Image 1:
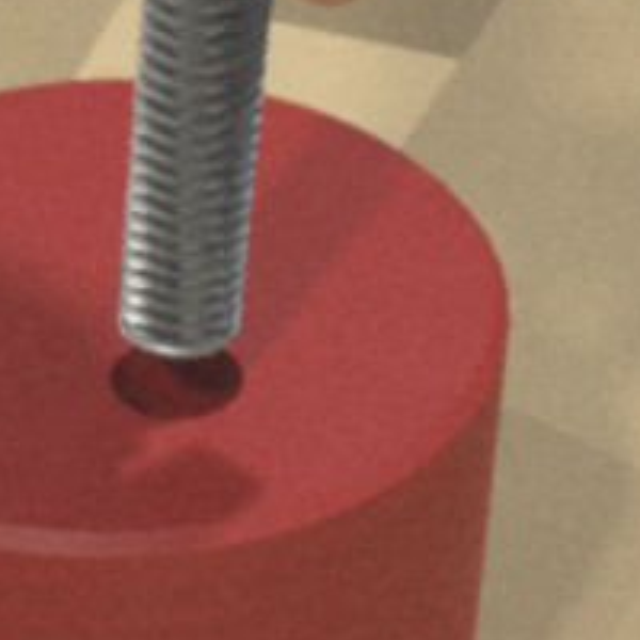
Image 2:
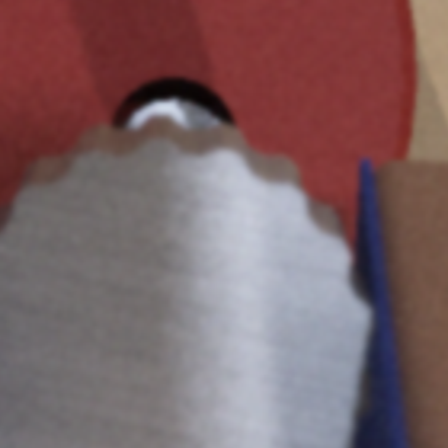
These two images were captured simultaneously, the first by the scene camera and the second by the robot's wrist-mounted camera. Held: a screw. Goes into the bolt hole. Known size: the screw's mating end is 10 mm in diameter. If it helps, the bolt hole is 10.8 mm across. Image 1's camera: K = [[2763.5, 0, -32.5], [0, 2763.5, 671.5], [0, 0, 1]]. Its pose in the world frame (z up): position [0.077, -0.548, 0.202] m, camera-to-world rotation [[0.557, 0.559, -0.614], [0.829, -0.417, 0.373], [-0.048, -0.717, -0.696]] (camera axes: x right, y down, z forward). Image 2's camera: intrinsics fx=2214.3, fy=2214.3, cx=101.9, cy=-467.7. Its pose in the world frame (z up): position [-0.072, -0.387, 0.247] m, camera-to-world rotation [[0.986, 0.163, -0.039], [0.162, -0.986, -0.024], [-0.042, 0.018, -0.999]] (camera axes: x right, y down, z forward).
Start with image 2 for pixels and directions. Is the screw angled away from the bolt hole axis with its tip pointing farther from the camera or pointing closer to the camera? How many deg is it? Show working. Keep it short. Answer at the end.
If it were straight, the screw would be seen about 17° from end-on
It's seen about 11° from end-on
Its tail end leans 17 - 11 = 6° closer to the camera, so its tip points farther from the camera
Answer: 6° farther
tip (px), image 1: (177, 326)
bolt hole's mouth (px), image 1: (177, 378)
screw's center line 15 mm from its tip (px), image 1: (192, 160)
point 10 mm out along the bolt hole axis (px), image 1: (177, 277)
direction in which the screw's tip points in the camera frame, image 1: [-0.03, 0.77, 0.64]
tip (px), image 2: (173, 160)
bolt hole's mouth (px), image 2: (173, 140)
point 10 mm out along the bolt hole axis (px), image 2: (172, 177)
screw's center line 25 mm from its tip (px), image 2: (169, 230)
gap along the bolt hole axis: 5.3 mm
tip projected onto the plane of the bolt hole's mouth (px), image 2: (174, 141)
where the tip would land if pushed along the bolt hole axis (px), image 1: (177, 378)
